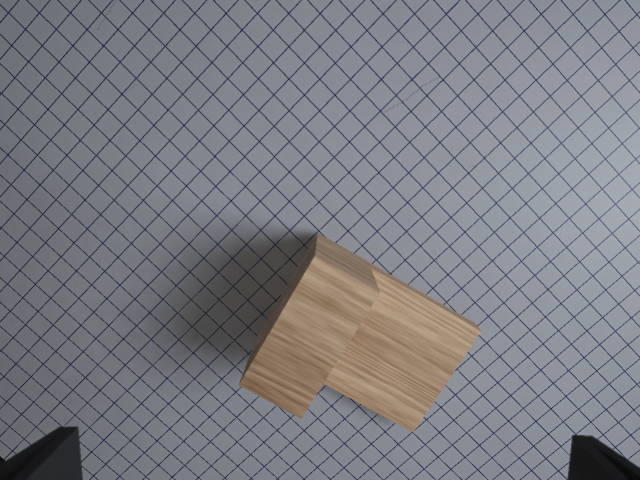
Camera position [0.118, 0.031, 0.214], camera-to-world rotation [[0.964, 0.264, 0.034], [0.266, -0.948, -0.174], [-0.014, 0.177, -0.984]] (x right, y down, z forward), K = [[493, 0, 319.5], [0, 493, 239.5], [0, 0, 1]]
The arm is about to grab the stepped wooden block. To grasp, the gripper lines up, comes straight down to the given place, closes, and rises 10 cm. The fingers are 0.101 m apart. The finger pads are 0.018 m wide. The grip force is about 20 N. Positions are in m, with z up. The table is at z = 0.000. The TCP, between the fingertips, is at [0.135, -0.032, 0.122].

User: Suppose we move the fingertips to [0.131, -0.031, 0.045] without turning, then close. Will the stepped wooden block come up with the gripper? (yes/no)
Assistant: yes

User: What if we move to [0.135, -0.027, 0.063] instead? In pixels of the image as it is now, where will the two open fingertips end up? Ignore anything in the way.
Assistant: [173, 339] and [484, 343]

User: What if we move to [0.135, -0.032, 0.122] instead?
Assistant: [81, 468] and [566, 477]
